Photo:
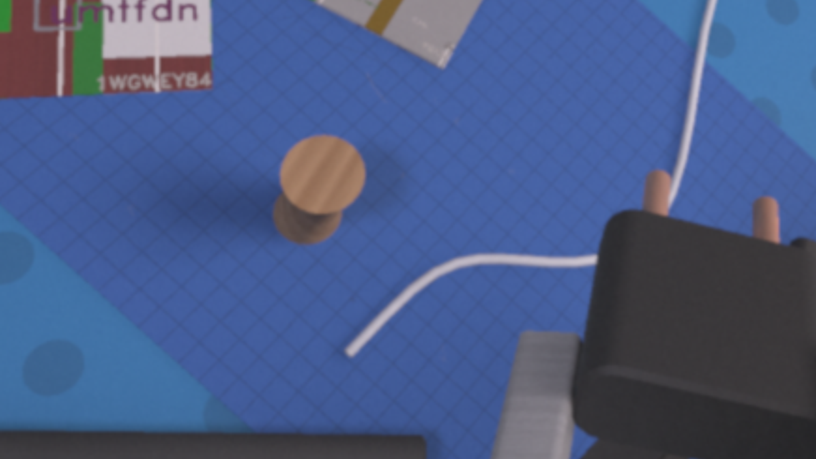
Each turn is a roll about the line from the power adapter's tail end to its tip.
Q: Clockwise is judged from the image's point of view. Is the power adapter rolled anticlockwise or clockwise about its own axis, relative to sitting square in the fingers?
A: Clockwise
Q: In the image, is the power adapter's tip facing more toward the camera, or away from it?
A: Away
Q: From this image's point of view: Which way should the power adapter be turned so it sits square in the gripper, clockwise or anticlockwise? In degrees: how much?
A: 14° anticlockwise
